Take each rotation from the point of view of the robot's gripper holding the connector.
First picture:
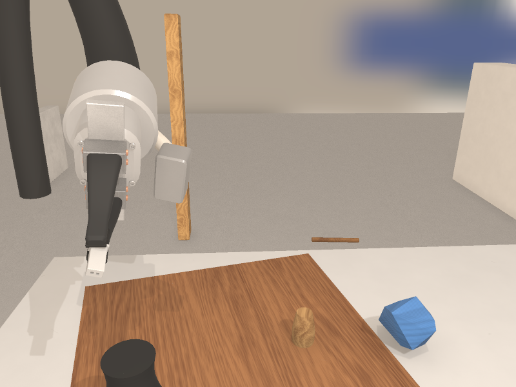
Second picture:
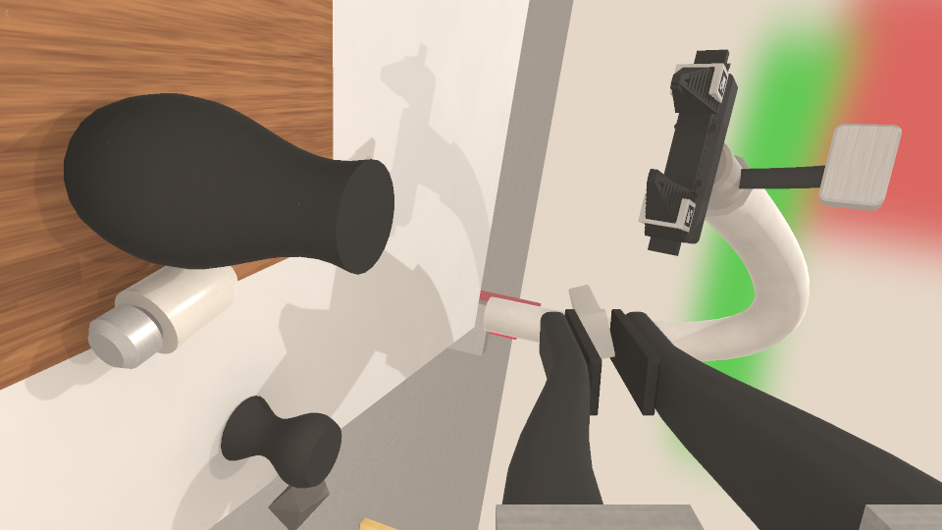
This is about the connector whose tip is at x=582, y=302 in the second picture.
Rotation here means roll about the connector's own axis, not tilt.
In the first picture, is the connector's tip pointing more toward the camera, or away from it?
toward

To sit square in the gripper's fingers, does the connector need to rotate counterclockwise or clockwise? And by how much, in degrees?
clockwise, 15°
